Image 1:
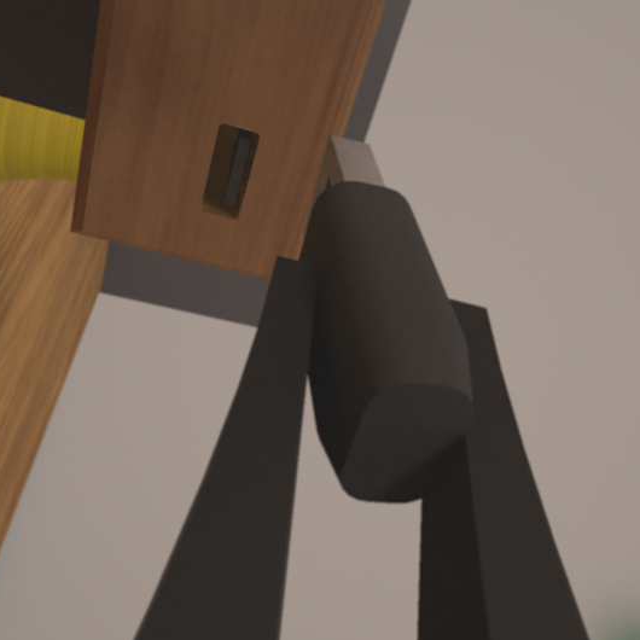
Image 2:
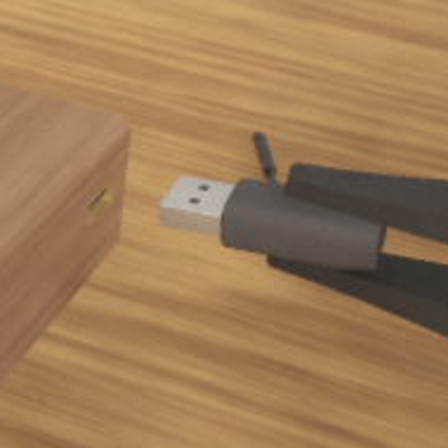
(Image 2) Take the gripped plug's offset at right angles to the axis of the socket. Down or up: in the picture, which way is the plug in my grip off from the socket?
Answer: up

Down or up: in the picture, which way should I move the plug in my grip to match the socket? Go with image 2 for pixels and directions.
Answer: down

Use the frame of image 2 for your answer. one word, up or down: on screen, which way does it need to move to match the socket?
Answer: down

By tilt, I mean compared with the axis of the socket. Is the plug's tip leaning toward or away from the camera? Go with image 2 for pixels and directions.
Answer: It's leaning away from the camera.

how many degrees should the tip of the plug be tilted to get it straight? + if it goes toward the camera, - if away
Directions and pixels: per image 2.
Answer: +3°

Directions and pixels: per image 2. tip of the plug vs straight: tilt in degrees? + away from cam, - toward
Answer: +3°

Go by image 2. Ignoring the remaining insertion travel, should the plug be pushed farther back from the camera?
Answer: Yes.

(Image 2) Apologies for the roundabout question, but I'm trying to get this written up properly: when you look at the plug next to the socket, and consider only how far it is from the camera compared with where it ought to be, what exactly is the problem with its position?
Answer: It's too close to the camera

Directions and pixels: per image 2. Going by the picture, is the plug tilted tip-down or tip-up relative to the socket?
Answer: tip-down

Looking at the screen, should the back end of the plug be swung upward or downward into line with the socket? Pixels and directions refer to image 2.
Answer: downward
